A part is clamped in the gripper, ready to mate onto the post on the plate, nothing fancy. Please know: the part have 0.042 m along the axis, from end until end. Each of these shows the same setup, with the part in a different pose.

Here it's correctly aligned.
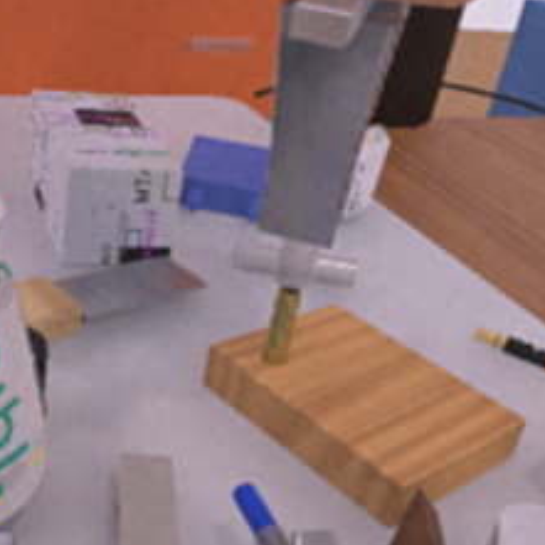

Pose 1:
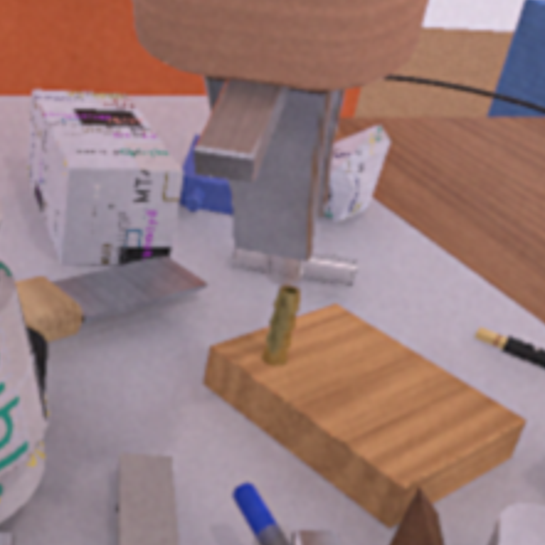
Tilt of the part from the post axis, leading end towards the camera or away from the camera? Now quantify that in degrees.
20 degrees away

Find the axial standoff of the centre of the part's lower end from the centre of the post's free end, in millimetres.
4.5

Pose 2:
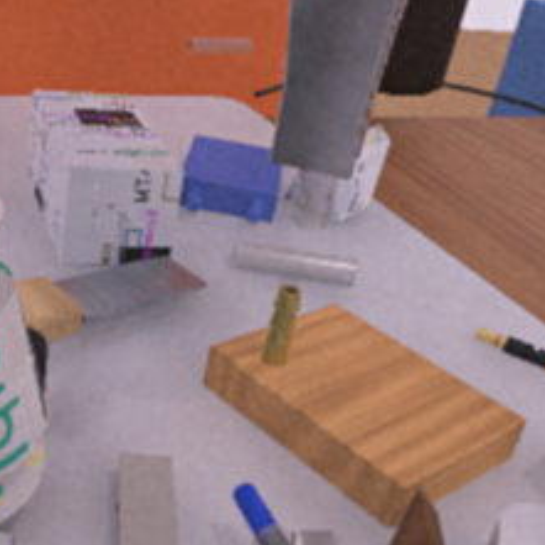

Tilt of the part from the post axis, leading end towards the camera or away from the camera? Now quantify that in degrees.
4 degrees towards

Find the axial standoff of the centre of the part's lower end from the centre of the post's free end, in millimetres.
22.9

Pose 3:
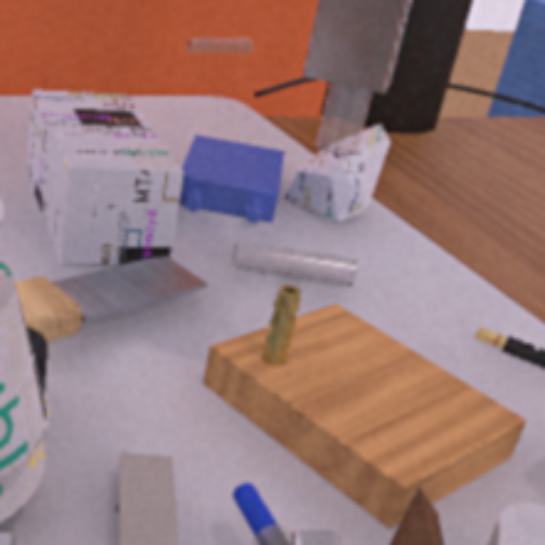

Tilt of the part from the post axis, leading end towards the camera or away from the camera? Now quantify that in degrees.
8 degrees towards

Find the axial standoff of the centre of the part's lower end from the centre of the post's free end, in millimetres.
39.0

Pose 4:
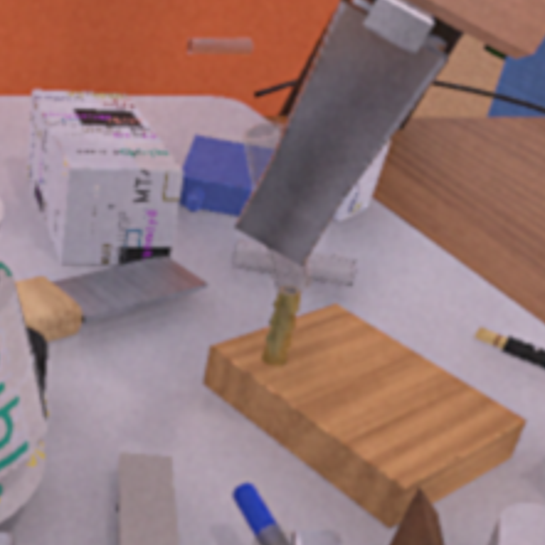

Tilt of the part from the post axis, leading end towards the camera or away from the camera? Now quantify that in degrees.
7 degrees away

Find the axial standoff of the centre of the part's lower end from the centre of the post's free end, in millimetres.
3.3

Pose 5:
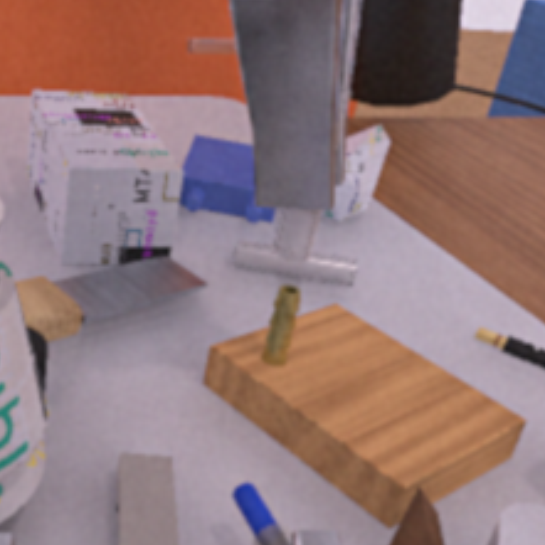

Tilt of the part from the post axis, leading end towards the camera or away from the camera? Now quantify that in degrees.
6 degrees towards

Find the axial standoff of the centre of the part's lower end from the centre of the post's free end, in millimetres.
9.5

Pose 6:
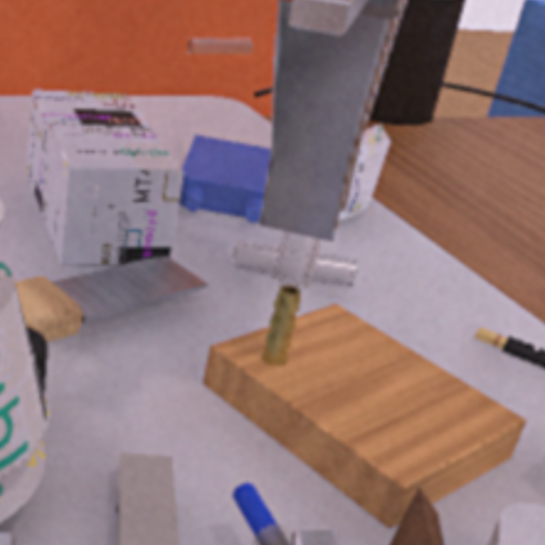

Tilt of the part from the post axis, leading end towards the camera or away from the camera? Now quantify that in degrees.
19 degrees towards

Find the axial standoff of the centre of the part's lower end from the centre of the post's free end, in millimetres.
3.1

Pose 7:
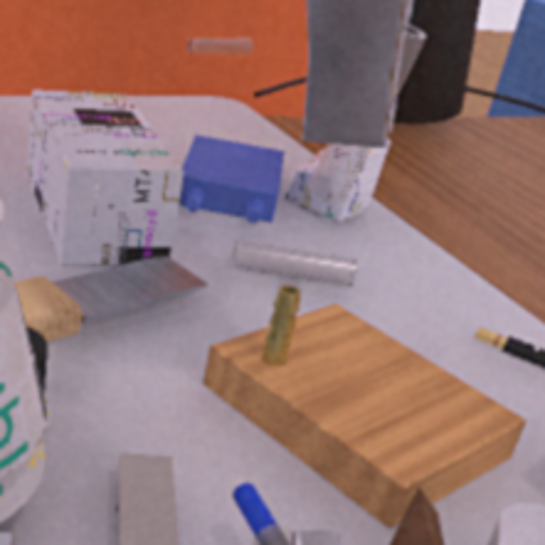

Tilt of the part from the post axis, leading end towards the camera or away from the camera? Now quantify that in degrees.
1 degree away

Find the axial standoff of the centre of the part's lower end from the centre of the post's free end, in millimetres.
27.6
